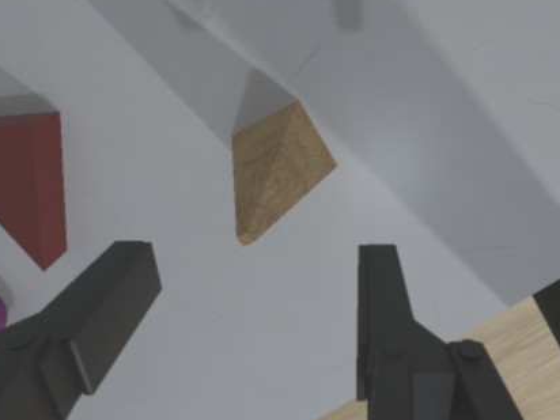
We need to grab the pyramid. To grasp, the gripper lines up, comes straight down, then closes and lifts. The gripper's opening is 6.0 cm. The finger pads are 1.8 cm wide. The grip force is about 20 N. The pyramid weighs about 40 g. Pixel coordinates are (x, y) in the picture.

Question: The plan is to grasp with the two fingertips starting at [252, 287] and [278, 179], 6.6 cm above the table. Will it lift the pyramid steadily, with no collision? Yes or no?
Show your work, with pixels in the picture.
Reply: Way in: clear.
The fingers overlap it by 2.2 cm from their tips.
Width at the pads: 2.0 cm
Once gripped, the pads press on it about 20° from head-on.
Weight: about 40 g
Center of mass: [277, 168], 0.2 cm horizontally from the middle of where it's gripped
The pads can hold that.
Answer: Yes
